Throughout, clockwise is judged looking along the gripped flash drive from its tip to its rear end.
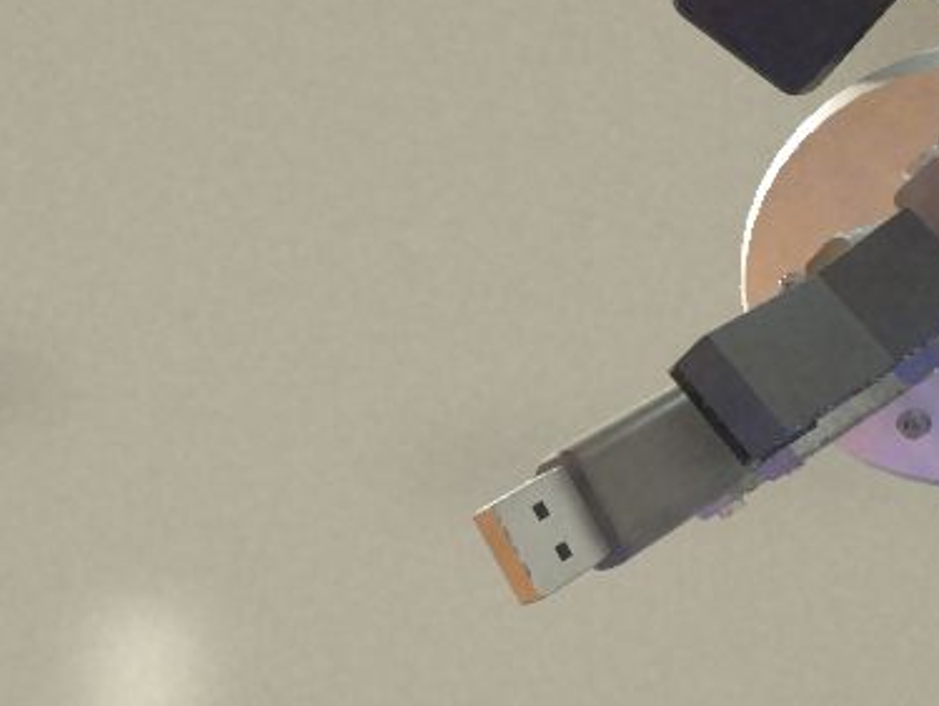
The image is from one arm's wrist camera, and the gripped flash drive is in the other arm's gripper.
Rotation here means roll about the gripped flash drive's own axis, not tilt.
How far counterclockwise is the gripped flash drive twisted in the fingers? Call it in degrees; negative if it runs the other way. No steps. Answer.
-12.6
